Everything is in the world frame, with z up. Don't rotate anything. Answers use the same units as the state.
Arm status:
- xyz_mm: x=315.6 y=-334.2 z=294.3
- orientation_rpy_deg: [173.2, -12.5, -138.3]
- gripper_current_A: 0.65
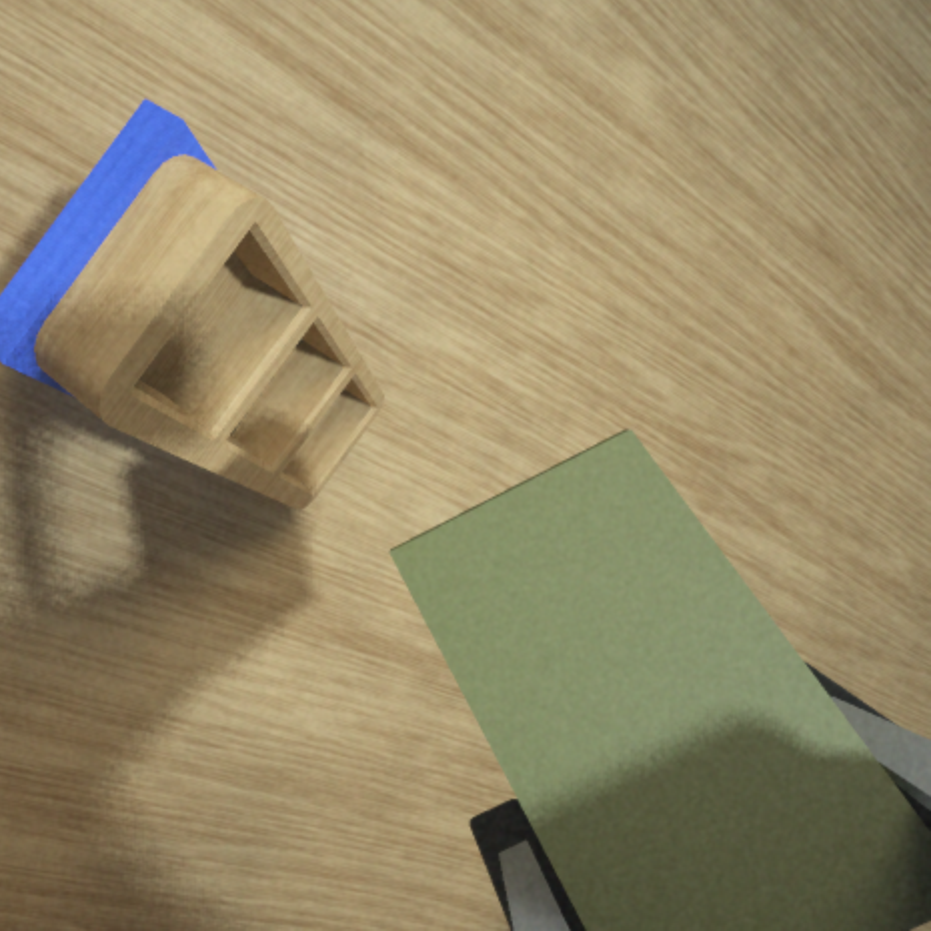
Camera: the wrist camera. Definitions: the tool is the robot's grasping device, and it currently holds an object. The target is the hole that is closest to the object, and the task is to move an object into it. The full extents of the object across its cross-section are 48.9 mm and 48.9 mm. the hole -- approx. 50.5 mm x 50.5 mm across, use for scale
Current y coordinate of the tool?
-334.2
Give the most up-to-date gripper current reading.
0.65 A
